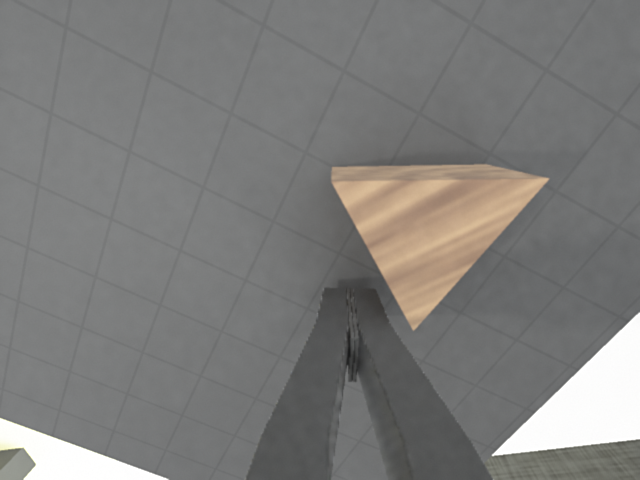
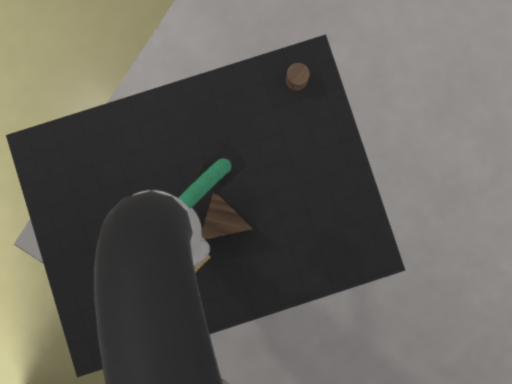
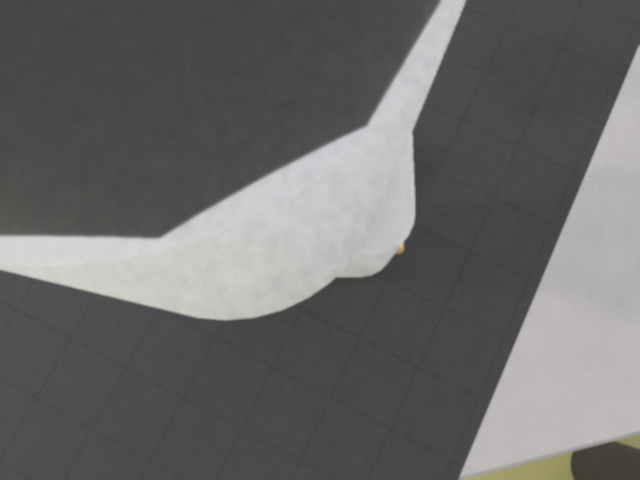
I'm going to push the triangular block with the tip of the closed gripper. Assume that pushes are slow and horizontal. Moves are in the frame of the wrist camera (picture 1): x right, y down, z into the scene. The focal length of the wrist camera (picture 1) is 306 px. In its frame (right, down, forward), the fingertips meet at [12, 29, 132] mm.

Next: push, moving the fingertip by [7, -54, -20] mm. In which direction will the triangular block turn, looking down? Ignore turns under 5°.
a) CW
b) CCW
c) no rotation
a
